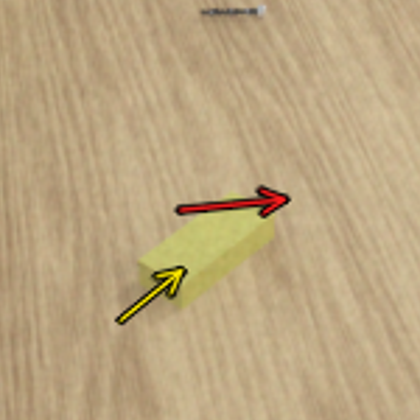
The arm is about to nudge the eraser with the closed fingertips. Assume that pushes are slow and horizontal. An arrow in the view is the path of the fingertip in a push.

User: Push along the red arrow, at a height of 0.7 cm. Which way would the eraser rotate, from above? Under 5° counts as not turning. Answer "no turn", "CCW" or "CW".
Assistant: CW
